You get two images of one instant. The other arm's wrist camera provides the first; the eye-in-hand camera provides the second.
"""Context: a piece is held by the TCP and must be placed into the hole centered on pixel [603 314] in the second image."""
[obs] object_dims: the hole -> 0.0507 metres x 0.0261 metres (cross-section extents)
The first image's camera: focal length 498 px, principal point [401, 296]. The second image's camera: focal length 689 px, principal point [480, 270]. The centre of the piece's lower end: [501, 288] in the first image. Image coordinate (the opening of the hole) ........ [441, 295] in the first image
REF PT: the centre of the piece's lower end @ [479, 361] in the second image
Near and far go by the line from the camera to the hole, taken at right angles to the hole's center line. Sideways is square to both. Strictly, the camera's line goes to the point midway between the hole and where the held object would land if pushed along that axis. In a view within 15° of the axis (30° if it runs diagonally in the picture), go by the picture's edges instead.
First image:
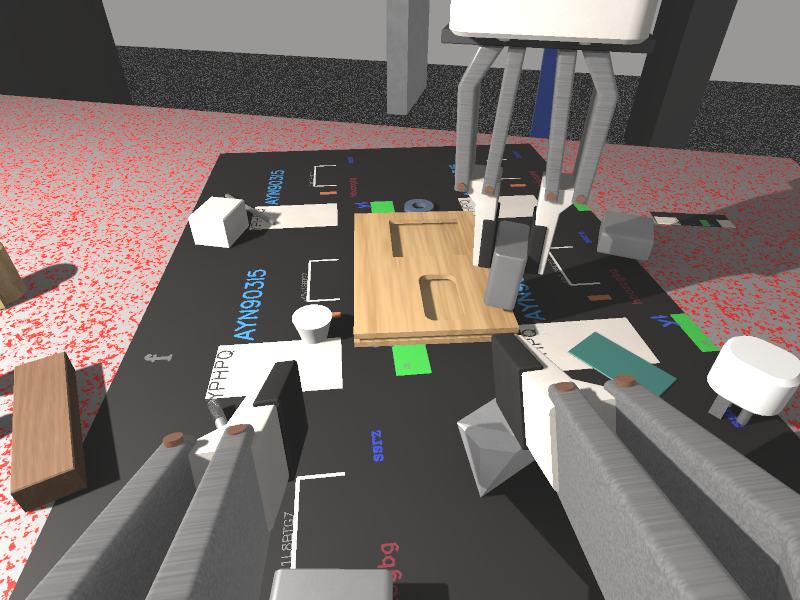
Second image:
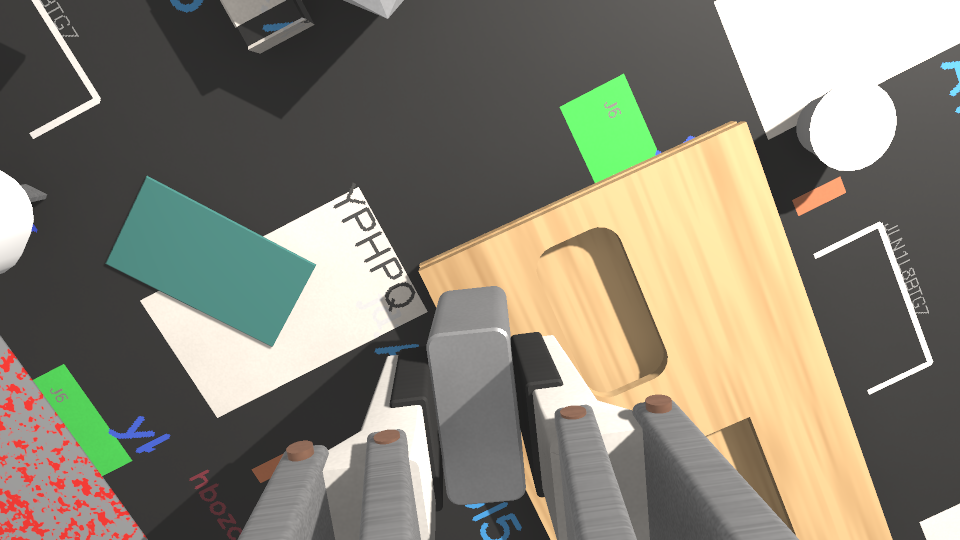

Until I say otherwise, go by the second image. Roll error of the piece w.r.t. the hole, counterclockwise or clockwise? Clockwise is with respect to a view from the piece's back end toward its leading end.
clockwise
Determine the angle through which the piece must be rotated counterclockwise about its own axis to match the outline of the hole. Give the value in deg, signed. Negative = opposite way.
18
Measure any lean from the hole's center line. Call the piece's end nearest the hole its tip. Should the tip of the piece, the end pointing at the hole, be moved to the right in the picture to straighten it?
No
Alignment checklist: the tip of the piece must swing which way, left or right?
left
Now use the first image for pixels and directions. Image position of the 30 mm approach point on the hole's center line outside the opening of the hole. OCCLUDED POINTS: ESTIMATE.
[443, 257]
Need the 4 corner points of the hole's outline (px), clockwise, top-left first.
[417, 275], [454, 273], [467, 319], [425, 321]
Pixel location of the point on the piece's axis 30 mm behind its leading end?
[510, 249]
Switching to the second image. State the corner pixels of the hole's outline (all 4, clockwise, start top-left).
[529, 257], [612, 219], [674, 369], [595, 404]
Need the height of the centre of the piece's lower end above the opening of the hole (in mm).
8.7 mm
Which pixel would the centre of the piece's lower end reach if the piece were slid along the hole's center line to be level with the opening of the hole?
[478, 351]
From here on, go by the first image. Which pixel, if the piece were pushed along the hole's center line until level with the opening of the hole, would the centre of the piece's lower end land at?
[499, 299]
